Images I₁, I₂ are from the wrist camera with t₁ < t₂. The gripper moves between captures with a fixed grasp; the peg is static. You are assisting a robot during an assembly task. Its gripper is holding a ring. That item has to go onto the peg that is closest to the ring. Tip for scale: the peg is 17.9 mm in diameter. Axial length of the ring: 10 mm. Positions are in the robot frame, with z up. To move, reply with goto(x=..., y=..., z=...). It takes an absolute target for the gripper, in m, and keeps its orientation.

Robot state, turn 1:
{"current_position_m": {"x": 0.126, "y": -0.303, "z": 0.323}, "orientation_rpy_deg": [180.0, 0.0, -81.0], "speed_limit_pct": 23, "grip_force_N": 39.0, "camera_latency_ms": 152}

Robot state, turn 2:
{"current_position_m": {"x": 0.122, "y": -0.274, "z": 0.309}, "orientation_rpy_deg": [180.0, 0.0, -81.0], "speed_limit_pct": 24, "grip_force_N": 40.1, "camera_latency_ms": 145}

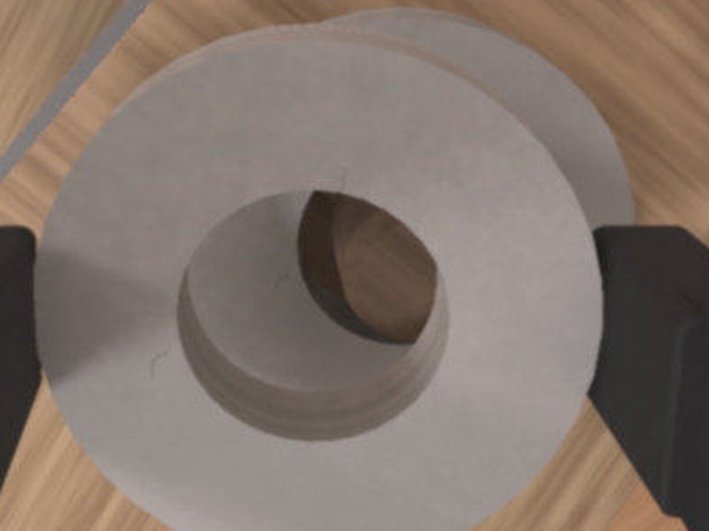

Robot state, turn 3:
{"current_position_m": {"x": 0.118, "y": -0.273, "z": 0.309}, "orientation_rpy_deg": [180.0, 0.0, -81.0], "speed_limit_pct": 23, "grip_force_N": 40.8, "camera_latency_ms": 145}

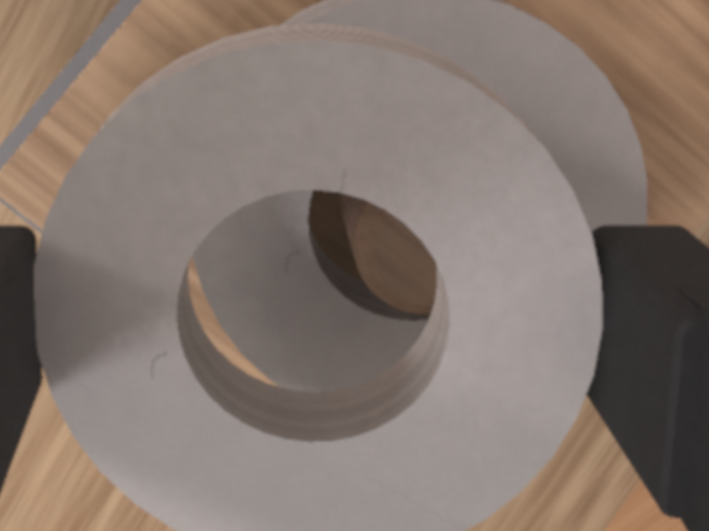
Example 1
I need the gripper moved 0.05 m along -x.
goto(x=0.068, y=-0.273, z=0.309)
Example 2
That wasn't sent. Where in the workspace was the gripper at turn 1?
{"x": 0.126, "y": -0.303, "z": 0.323}
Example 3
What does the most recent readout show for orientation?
[180.0, 0.0, -81.0]
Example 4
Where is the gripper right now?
{"x": 0.118, "y": -0.273, "z": 0.309}
